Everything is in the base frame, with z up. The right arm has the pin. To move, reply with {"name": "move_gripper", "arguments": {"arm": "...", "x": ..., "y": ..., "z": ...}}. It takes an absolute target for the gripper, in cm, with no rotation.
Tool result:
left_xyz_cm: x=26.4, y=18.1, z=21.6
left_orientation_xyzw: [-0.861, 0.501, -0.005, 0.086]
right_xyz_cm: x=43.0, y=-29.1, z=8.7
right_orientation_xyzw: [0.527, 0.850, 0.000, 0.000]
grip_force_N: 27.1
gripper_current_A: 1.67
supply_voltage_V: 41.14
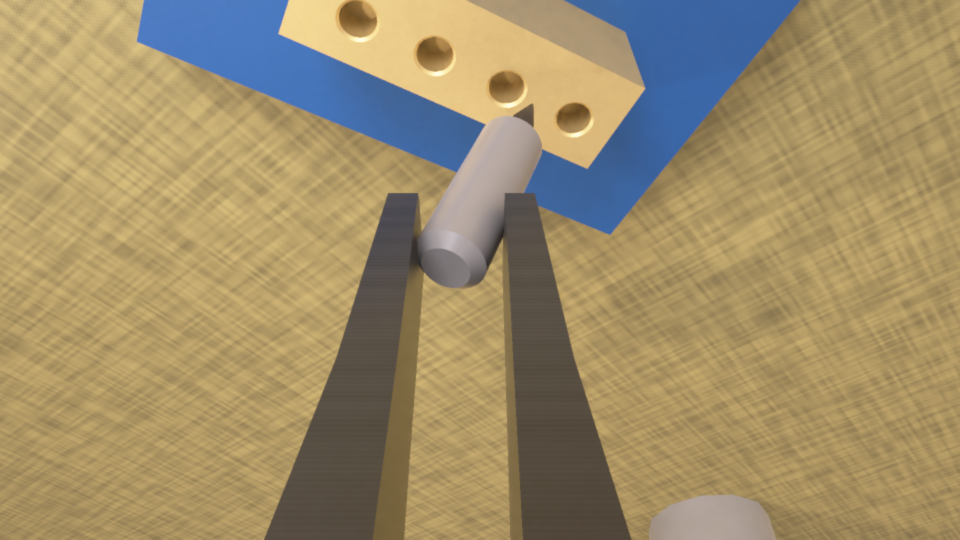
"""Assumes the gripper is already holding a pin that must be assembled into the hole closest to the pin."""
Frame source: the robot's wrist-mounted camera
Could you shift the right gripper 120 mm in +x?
{"name": "move_gripper", "arguments": {"arm": "right", "x": 55.0, "y": -29.1, "z": 8.7}}
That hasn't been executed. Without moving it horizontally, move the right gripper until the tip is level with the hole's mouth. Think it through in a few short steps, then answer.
Now at x=43.0, y=-29.1, z=8.7
Move by x=0.0, y=0.0, z=-0.7
x: 43.0 + 0.0 = 43.0
y: -29.1 + 0.0 = -29.1
z: 8.7 - 0.7 = 8.0
Answer: {"name": "move_gripper", "arguments": {"arm": "right", "x": 43.0, "y": -29.1, "z": 8.0}}
